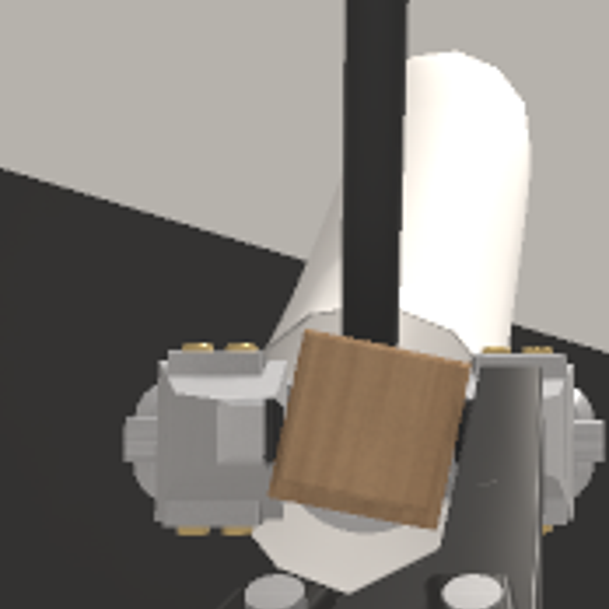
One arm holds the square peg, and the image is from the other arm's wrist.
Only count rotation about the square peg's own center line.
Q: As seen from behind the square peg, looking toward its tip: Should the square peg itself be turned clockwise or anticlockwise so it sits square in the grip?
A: clockwise
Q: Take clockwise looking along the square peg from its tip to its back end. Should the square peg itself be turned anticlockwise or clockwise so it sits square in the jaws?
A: anticlockwise
